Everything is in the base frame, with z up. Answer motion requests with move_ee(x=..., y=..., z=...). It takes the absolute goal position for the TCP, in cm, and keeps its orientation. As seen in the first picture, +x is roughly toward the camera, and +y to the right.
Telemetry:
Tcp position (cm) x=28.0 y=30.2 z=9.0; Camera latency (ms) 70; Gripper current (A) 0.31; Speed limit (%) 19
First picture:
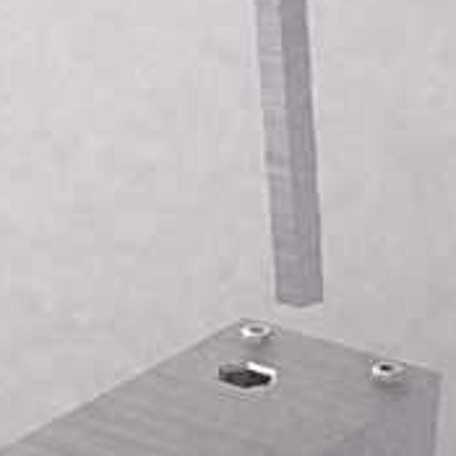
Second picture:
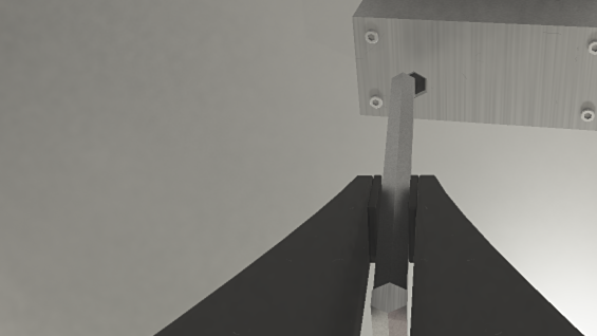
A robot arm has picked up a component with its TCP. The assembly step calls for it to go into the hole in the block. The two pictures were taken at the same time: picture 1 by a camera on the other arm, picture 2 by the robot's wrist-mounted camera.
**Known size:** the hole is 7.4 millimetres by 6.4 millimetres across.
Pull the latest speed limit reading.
19%

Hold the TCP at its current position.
move_ee(x=28.0, y=30.2, z=9.0)

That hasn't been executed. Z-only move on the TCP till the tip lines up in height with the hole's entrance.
move_ee(x=28.0, y=30.2, z=7.7)
